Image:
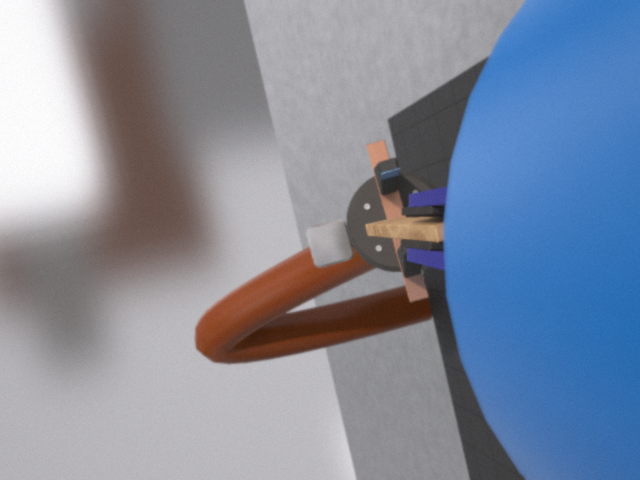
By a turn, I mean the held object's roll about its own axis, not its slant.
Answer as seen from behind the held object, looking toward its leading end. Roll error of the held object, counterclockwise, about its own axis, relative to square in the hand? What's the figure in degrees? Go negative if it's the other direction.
14
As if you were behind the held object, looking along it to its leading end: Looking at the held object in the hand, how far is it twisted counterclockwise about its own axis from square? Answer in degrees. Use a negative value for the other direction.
14
